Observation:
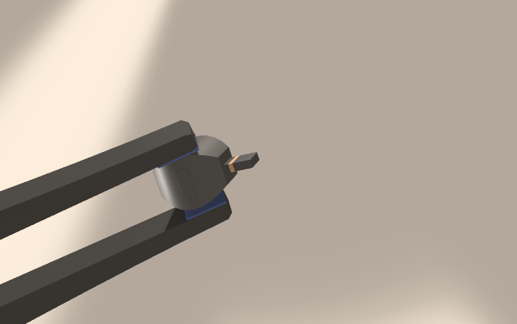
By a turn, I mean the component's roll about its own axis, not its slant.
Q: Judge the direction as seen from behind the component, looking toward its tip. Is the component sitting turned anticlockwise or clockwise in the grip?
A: Anticlockwise
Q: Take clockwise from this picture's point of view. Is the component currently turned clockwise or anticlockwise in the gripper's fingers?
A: Clockwise
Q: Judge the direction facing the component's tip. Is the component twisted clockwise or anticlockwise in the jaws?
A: Clockwise
